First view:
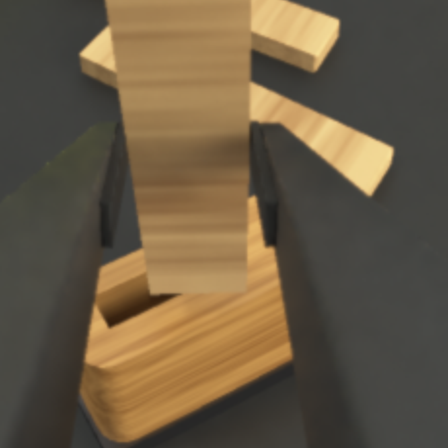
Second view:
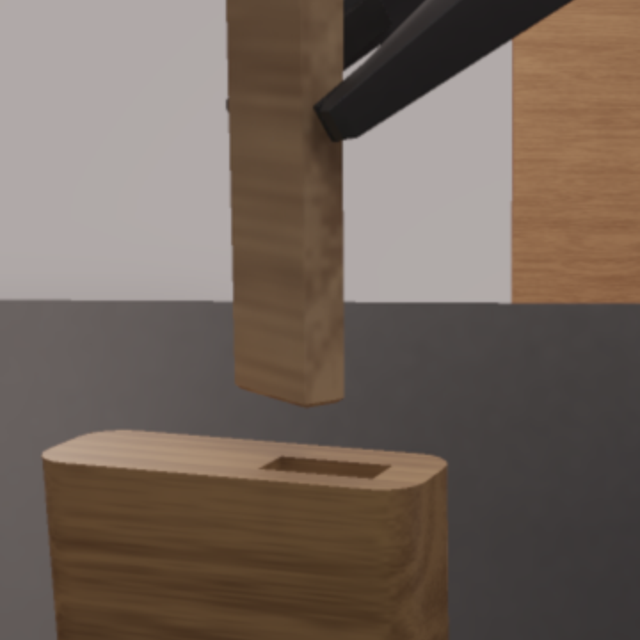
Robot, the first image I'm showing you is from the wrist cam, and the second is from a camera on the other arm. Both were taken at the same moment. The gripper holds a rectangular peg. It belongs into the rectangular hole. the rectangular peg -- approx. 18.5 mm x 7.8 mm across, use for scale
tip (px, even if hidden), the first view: [198, 277]
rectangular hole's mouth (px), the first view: [142, 293]
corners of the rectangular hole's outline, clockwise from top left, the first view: [91, 297], [173, 258], [192, 288], [109, 329]
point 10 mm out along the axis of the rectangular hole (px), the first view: [138, 267]
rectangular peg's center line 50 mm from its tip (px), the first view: [187, 110]
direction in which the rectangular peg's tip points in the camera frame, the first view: [0.04, 0.61, 0.79]
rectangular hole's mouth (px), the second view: [325, 467]
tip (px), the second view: [288, 395]
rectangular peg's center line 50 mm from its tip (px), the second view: [284, 74]
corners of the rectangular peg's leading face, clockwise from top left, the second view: [241, 389], [273, 384], [337, 402], [305, 408]
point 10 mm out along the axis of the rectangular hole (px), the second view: [323, 405]
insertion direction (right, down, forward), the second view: [-0.02, 0.96, 0.27]
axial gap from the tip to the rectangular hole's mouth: 9.3 mm
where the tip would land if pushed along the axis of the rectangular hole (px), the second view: [291, 451]
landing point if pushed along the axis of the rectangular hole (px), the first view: [198, 301]
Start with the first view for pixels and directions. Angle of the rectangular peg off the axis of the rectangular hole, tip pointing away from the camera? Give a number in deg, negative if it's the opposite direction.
1
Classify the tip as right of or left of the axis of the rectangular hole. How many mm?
right, 11.5 mm
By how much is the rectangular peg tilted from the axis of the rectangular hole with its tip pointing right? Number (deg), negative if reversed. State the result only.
1
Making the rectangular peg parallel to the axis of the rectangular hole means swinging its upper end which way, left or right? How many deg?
right, 1 deg
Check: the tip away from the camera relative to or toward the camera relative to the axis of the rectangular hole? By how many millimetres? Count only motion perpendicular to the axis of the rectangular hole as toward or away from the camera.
toward, 2.8 mm
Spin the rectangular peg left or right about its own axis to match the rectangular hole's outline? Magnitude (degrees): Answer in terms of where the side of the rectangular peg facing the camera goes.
right, 29 deg
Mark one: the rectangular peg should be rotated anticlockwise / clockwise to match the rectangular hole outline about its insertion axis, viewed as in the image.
anticlockwise
